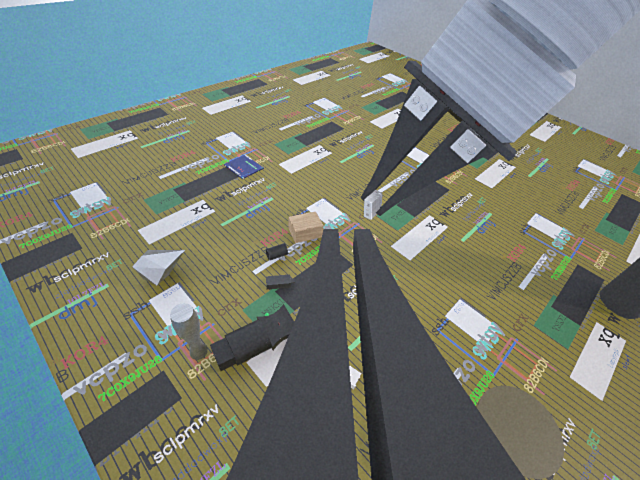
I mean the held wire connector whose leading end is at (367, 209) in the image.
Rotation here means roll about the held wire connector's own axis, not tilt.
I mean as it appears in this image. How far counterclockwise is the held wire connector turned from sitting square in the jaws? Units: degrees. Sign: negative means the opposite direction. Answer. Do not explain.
27
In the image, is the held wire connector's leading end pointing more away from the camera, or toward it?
Toward
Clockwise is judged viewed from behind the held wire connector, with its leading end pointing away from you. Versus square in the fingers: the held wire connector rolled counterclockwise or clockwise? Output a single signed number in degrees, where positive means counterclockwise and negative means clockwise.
-27
